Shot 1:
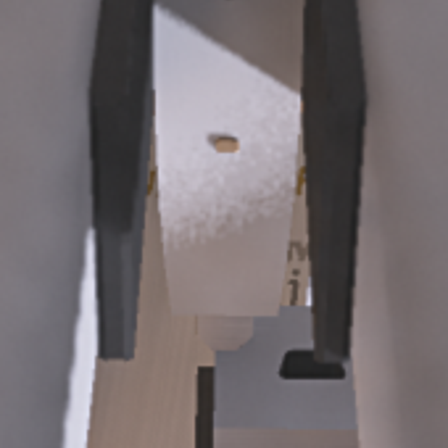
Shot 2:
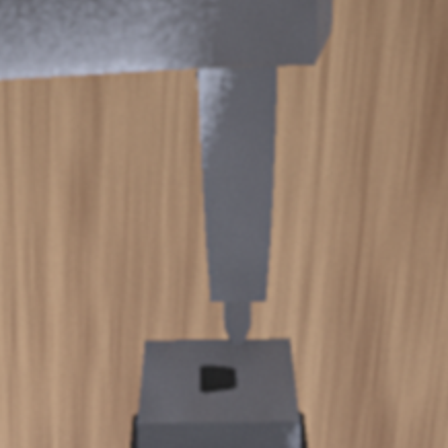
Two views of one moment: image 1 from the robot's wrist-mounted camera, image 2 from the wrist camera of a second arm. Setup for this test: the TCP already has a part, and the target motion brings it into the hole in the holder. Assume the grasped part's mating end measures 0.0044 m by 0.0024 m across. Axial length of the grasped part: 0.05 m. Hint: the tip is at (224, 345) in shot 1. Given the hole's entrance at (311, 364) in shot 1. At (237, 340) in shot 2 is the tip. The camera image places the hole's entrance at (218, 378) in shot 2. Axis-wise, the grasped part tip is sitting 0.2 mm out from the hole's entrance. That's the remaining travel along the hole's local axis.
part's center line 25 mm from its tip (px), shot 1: (228, 76)
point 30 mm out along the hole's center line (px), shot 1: (328, 32)
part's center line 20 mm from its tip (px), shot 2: (237, 99)
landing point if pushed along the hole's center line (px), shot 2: (237, 342)
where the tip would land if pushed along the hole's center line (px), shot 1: (224, 347)
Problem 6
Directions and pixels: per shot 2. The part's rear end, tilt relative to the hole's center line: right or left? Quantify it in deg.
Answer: 0 degrees
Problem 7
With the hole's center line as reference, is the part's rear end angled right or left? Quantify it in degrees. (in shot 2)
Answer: 0 degrees
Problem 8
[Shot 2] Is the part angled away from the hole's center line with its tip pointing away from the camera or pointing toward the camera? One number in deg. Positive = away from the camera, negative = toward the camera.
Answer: 0
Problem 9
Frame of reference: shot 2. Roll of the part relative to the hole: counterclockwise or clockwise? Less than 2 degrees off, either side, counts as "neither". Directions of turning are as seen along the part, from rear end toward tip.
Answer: neither
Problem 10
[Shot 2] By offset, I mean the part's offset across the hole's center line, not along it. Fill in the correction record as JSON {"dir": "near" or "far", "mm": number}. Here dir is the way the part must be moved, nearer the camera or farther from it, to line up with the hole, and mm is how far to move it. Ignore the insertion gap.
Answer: {"dir": "near", "mm": 6.6}
